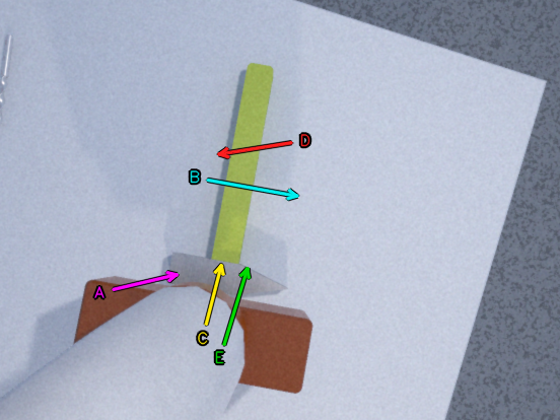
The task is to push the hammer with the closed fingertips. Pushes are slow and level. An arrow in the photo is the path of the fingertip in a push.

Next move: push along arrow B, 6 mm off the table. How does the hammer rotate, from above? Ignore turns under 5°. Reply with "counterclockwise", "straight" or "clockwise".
clockwise
